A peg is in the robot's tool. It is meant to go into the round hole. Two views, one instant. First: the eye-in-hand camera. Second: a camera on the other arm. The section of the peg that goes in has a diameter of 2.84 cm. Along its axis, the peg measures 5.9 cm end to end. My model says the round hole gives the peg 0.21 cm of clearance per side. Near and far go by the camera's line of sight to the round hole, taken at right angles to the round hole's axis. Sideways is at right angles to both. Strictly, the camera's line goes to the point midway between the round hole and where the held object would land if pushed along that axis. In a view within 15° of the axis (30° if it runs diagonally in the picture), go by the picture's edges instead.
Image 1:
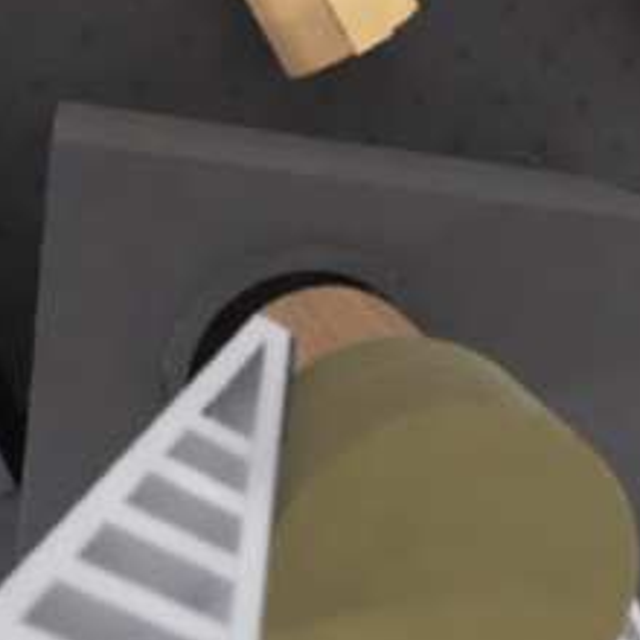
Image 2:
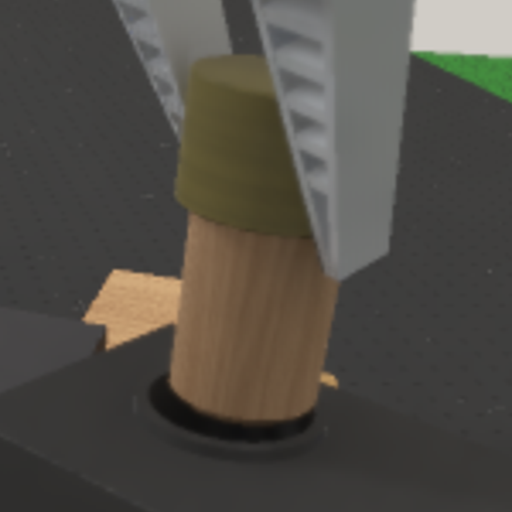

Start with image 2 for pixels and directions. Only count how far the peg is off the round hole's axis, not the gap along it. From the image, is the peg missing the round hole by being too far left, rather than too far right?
No
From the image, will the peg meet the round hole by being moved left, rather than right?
Yes
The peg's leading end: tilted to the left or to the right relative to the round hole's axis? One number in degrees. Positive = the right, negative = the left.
0
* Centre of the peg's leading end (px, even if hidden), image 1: (323, 387)
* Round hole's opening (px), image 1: (308, 388)
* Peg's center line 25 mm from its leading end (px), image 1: (365, 454)
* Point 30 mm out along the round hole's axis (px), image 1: (358, 473)
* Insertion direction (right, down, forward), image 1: [-0.26, -0.30, 0.92]
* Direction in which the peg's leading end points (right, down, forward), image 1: [-0.26, -0.30, 0.92]
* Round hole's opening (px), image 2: (231, 402)
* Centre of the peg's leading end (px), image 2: (241, 395)
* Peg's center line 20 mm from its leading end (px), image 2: (257, 297)
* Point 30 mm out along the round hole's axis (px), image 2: (254, 253)
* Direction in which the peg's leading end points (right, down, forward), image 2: [-0.10, 0.86, 0.50]
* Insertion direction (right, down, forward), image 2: [-0.10, 0.86, 0.50]
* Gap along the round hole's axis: 1.7 mm
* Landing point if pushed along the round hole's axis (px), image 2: (240, 403)
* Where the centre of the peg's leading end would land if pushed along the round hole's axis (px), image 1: (320, 383)
